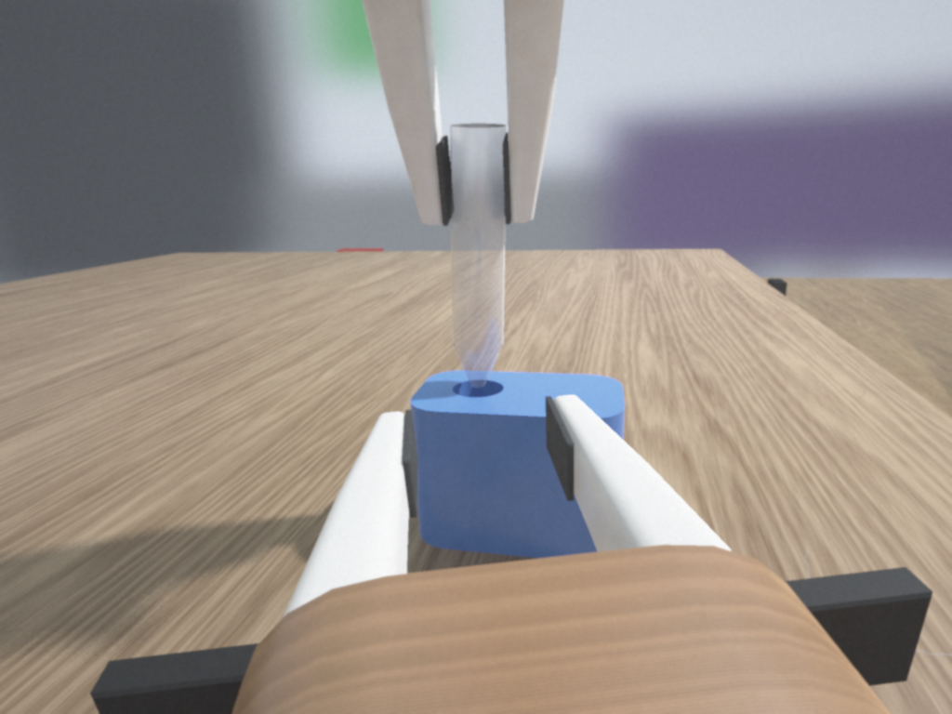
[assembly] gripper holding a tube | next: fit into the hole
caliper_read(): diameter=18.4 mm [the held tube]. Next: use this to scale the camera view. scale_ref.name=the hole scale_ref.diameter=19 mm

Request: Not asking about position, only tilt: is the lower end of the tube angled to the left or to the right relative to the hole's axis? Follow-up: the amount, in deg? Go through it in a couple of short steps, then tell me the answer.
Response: Lower end at (477, 385)
50 mm back along its center line: (478, 249)
If it were straight, that would be at (472, 249)
The difference has a component of 5.2 px to the right
At about 2.9 px/mm, that's 5.2 / 2.9 = 1.8 mm
Its rear end leans asin(1.8 / 50) = 2° that way, so its lower end points to the left
Answer: 2° left
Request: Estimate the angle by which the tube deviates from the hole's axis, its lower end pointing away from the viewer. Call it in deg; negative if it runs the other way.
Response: +1
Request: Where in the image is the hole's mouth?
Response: (477, 388)
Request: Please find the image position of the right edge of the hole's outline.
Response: (503, 387)
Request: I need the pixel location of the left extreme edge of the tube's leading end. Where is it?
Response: (471, 385)
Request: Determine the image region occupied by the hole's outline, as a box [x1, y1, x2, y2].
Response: [452, 379, 503, 397]
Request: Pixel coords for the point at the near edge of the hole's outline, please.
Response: (478, 397)
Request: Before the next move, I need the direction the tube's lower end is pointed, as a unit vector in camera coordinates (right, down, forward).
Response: [0.00, 0.95, 0.30]
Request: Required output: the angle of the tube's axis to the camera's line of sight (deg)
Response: 70
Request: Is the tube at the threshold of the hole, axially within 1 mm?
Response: Yes
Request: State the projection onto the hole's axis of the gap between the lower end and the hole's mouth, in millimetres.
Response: 0.2
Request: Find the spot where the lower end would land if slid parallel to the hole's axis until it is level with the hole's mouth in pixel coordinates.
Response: (477, 386)
